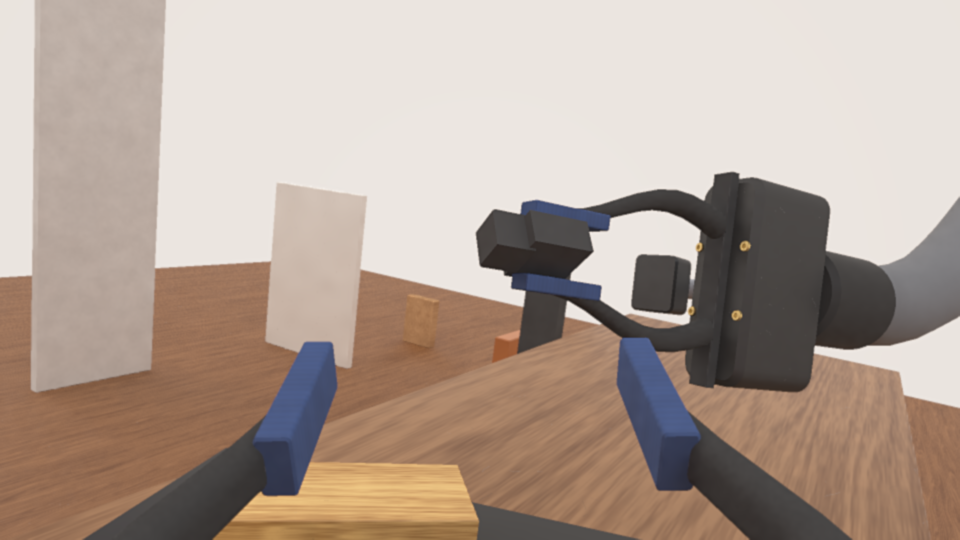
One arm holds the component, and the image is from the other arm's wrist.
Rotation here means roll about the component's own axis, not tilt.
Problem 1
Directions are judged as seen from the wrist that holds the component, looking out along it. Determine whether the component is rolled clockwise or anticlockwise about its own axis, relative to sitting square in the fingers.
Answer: clockwise

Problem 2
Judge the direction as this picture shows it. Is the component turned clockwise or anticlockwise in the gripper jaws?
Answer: anticlockwise

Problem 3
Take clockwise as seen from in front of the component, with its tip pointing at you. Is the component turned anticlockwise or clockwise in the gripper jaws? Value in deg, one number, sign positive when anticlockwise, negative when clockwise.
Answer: +31.6

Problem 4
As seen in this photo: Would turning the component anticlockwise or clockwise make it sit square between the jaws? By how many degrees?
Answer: 31.6° clockwise

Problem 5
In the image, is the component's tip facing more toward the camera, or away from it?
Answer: toward
